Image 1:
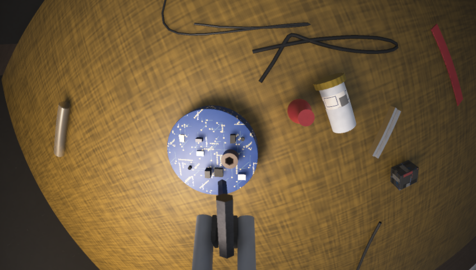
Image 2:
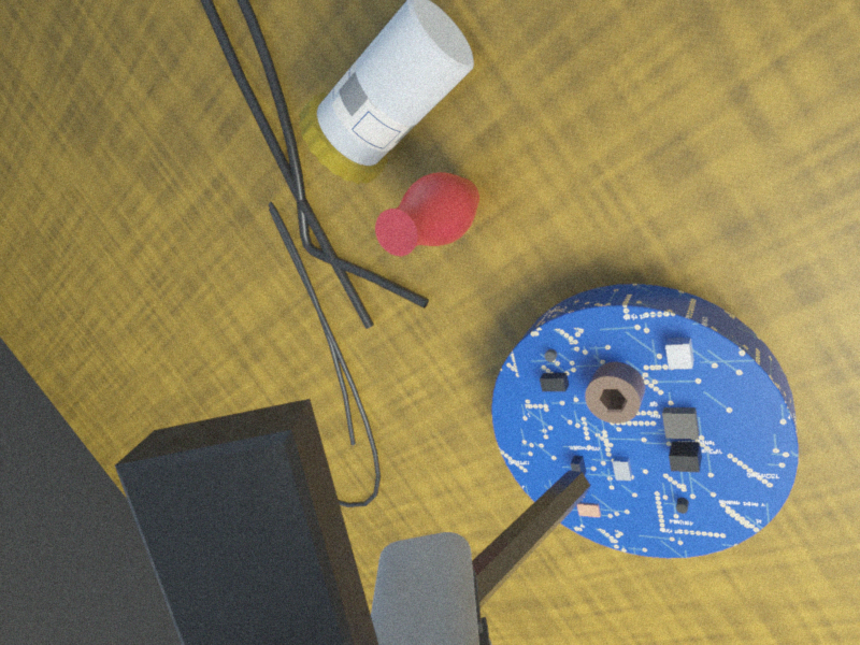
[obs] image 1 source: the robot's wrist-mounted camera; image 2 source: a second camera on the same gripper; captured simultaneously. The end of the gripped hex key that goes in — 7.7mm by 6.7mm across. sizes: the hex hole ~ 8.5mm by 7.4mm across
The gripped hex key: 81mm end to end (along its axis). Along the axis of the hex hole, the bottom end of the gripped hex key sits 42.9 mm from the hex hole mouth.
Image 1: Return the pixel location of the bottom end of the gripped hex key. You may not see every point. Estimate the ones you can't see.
(222, 183)

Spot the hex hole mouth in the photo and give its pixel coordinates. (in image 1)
(229, 161)

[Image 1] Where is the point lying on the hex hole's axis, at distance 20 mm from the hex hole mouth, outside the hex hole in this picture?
(226, 170)

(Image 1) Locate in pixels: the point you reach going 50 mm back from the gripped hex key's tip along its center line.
(224, 216)

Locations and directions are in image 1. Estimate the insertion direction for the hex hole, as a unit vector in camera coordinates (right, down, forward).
[0.10, -0.27, 0.96]

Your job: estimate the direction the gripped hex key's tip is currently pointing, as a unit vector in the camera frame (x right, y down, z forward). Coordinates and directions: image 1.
[-0.10, -0.13, 0.99]

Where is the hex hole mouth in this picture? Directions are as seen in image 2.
(612, 400)

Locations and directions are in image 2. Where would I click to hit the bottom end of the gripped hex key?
(577, 482)

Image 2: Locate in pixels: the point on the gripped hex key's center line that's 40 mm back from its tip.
(497, 562)

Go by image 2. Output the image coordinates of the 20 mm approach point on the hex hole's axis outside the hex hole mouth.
(597, 434)

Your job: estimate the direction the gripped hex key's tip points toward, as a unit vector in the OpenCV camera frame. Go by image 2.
[0.60, -0.22, 0.77]

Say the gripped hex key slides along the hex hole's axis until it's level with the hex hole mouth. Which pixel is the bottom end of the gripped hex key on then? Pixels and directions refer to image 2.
(611, 400)

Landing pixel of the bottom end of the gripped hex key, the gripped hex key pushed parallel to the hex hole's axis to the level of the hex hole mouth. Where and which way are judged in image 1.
(229, 161)

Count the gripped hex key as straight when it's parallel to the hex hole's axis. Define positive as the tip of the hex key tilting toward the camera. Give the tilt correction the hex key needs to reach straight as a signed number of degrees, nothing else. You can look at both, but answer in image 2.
6

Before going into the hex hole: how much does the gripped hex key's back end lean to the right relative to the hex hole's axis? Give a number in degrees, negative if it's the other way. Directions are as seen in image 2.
-12

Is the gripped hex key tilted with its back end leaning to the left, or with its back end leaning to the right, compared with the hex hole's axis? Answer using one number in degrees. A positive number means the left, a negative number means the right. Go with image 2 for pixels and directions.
12
